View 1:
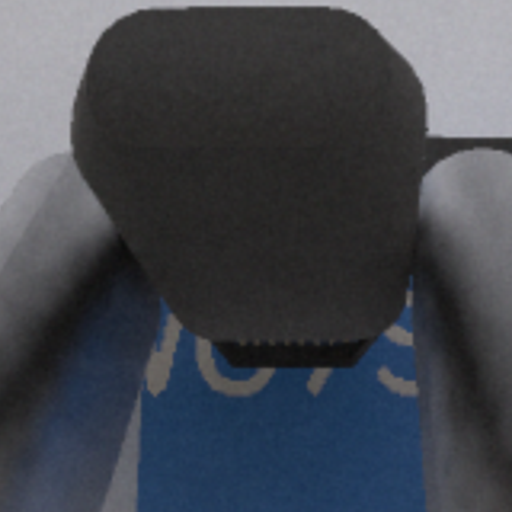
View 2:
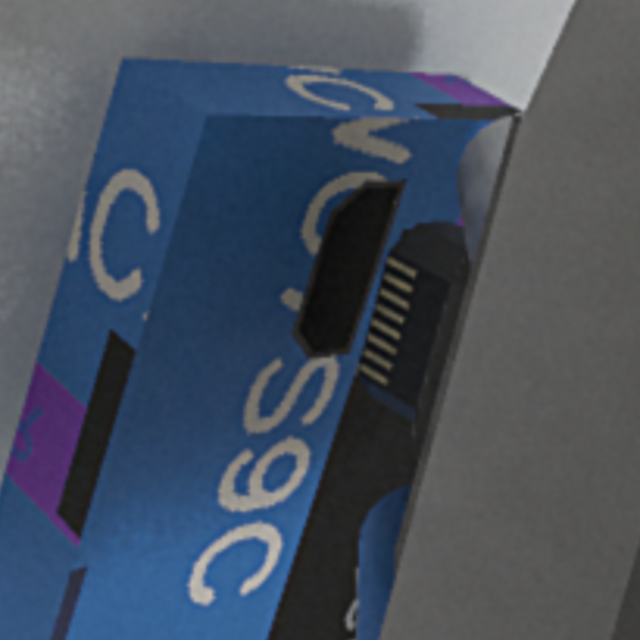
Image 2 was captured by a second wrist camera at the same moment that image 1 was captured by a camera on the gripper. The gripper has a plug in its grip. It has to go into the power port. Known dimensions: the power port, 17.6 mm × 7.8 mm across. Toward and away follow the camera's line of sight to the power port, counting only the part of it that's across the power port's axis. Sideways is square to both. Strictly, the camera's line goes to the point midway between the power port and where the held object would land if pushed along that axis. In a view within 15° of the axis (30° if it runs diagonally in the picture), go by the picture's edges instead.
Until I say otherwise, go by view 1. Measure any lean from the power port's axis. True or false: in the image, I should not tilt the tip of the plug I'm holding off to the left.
False
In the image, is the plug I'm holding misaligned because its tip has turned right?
Yes
